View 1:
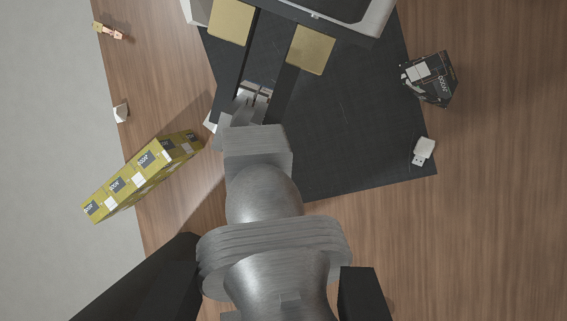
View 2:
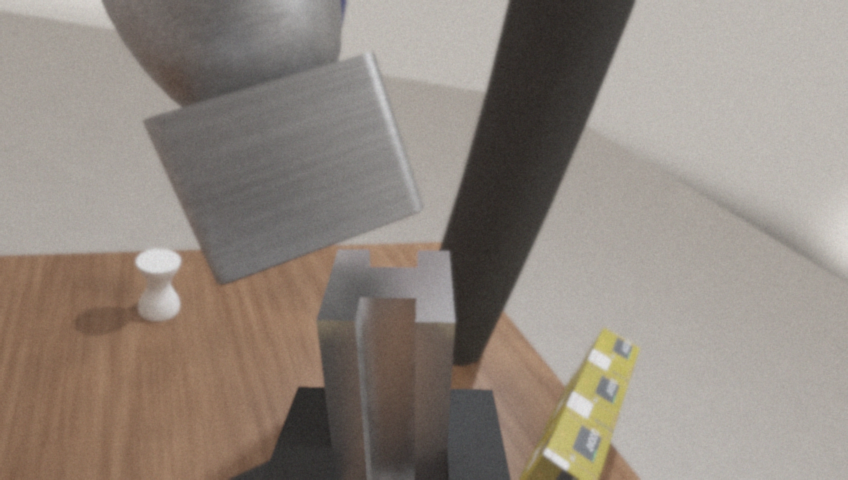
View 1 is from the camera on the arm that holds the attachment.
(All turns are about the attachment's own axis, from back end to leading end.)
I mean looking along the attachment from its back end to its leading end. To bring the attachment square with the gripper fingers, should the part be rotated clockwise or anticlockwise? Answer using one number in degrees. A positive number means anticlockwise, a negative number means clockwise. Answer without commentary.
2.2
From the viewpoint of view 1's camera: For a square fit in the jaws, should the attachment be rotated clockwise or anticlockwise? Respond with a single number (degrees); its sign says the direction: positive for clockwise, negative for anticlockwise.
-2.2
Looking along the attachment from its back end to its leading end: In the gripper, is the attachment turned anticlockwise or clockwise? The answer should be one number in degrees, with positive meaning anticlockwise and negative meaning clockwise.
-2.2
